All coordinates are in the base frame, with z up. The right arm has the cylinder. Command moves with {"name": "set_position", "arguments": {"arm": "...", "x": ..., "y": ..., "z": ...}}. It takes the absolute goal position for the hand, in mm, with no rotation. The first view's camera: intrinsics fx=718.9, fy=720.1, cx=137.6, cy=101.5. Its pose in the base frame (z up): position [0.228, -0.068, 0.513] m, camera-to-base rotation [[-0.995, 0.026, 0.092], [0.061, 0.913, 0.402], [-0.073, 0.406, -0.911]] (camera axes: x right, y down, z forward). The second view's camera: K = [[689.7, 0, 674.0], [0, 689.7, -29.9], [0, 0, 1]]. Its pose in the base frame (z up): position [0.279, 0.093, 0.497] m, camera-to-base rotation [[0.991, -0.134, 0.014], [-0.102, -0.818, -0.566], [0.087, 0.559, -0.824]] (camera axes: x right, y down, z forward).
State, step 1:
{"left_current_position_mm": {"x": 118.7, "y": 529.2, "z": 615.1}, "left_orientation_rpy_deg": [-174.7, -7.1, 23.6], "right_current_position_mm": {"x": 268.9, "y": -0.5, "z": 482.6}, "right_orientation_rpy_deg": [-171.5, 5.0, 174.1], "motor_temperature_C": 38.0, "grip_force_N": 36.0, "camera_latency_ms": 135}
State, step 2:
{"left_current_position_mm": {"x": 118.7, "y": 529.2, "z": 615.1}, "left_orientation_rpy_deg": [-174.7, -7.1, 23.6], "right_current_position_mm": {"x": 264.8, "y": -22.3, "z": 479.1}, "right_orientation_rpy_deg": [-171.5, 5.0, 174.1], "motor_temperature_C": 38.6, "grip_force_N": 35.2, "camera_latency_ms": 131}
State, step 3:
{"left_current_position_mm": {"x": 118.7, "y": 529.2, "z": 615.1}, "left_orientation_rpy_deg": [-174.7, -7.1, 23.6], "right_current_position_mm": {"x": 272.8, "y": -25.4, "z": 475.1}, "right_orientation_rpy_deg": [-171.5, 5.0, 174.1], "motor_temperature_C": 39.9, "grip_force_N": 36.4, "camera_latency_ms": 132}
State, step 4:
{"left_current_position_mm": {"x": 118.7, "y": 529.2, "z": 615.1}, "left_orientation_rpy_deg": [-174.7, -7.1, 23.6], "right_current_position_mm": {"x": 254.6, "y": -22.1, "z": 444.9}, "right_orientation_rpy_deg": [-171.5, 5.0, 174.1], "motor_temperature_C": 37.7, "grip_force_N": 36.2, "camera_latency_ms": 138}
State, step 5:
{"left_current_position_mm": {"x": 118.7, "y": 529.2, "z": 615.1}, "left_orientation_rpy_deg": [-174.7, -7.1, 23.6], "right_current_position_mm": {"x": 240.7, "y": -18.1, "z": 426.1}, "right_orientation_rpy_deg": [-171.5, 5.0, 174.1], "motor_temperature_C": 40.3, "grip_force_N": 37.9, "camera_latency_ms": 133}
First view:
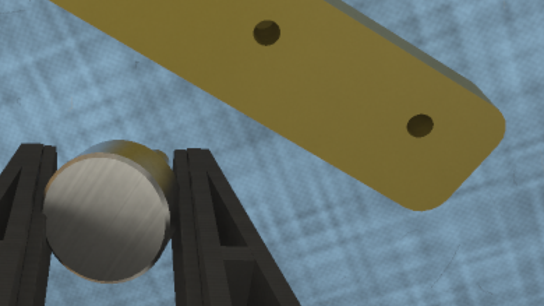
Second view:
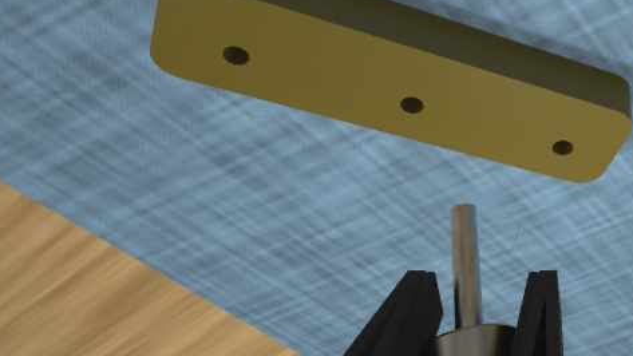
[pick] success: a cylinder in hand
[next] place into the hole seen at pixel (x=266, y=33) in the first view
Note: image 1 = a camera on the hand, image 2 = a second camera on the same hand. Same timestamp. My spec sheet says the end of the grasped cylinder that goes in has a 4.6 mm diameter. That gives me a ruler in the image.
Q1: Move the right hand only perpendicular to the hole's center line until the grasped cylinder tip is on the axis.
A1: {"name": "set_position", "arguments": {"arm": "right", "x": 219.7, "y": -26.3, "z": 426.1}}

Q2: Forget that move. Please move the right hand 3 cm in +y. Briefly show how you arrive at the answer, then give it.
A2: Now at {"x": 240.7, "y": -18.1, "z": 426.1}
Move by {"x": 0.0, "y": 30.0, "z": 0.0}
x: 240.7 + 0.0 = 240.7
y: -18.1 + 30.0 = 11.9
z: 426.1 + 0.0 = 426.1
Answer: {"name": "set_position", "arguments": {"arm": "right", "x": 240.7, "y": 11.9, "z": 426.1}}

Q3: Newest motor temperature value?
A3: 40.3 C

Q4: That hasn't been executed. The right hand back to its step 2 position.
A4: {"name": "set_position", "arguments": {"arm": "right", "x": 264.8, "y": -22.3, "z": 479.1}}
